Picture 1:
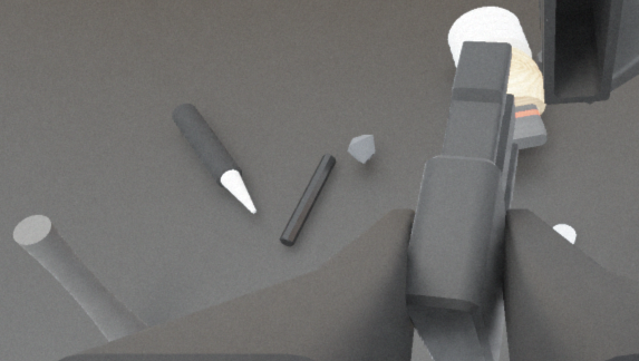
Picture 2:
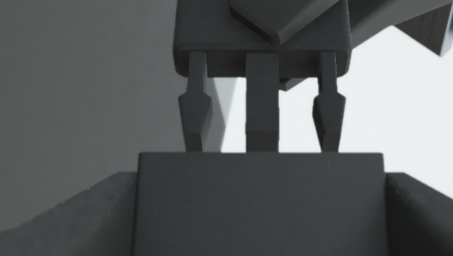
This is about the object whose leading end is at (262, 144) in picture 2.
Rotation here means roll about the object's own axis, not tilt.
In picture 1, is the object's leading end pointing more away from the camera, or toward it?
away
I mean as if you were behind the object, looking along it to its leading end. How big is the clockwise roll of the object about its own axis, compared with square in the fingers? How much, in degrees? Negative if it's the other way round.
-6.4
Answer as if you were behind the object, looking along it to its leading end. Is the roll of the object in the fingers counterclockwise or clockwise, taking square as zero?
counterclockwise
